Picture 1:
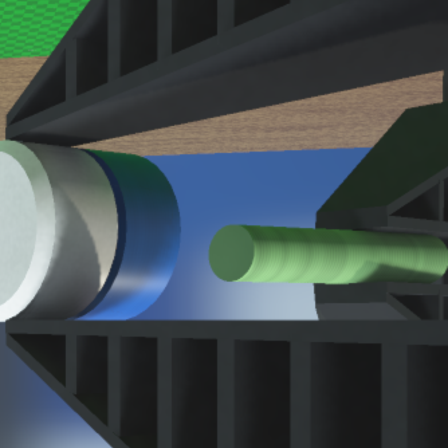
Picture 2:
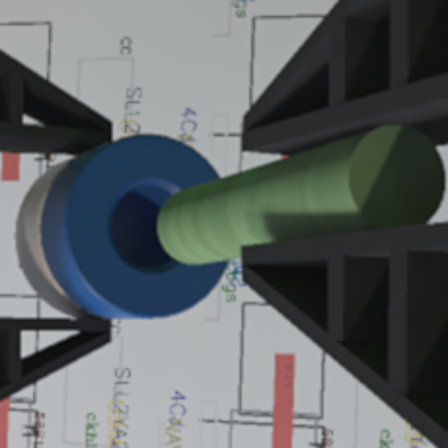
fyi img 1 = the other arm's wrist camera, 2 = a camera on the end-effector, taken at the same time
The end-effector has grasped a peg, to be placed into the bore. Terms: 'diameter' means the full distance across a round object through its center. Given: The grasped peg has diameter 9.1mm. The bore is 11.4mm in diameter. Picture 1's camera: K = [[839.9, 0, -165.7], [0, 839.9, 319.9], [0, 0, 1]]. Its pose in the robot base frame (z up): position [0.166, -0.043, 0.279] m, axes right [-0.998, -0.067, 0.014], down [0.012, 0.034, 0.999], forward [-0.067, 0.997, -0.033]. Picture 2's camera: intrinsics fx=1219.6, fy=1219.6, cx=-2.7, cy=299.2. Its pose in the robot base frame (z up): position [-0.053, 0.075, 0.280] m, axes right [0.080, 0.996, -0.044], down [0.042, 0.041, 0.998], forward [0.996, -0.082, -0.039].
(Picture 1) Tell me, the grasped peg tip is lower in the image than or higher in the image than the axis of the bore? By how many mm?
1.4 mm lower

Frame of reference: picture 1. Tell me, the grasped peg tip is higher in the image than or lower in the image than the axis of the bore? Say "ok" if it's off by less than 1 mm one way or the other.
lower

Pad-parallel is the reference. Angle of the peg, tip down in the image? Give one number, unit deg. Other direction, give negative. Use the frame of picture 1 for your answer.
1

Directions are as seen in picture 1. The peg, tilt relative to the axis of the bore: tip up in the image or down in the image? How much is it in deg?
1° down

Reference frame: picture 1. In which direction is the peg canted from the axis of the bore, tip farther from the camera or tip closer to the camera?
farther

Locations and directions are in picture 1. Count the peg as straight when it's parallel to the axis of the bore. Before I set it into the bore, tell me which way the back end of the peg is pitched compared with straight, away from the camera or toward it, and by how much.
Toward the camera by 4°

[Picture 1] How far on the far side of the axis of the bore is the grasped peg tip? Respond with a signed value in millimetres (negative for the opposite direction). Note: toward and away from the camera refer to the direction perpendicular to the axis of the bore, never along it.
-3.8
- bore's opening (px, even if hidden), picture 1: (116, 237)
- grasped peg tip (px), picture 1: (230, 253)
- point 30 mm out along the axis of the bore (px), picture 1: (253, 245)
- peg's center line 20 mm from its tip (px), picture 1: (321, 256)
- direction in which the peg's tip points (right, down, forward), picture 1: [-0.93, 0.00, -0.36]
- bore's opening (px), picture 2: (152, 225)
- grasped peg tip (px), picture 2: (193, 226)
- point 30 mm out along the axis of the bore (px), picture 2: (259, 203)
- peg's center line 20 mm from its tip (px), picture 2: (266, 209)
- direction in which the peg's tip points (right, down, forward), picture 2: [-0.22, 0.03, 0.97]
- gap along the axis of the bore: 20.4 mm
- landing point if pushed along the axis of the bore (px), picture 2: (128, 238)
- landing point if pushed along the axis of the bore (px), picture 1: (134, 248)

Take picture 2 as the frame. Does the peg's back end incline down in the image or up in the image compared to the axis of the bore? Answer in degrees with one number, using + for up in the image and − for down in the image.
1

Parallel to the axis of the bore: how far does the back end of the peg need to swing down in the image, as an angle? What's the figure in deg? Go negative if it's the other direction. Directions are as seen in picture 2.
1

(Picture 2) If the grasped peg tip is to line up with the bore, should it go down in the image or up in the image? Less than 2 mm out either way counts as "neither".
neither

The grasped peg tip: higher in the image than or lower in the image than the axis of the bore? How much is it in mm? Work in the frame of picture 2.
1.1 mm lower
